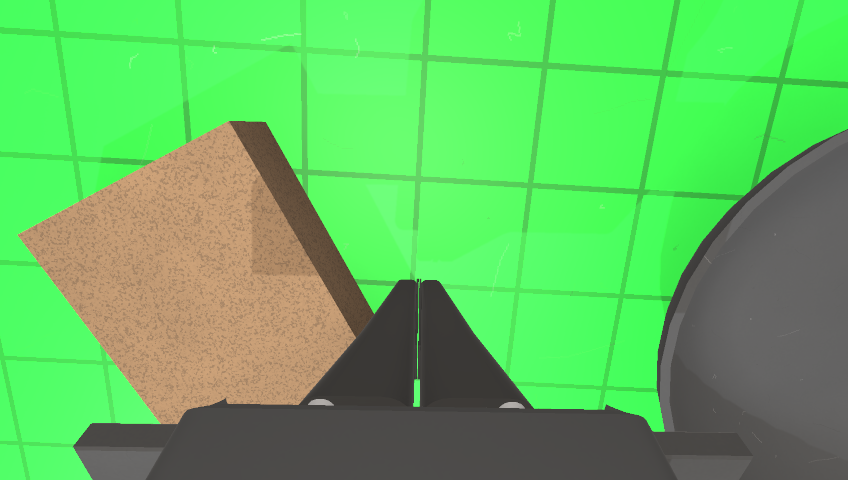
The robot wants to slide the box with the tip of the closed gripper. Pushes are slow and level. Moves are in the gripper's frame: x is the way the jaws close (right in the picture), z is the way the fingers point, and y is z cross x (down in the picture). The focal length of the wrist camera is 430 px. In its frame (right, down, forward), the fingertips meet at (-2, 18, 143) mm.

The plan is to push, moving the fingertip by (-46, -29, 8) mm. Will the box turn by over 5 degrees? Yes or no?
Yes

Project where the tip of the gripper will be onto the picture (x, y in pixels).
(272, 202)

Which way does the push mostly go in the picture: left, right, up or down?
left

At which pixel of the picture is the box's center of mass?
(237, 307)

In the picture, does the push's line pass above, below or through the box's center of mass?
Above it
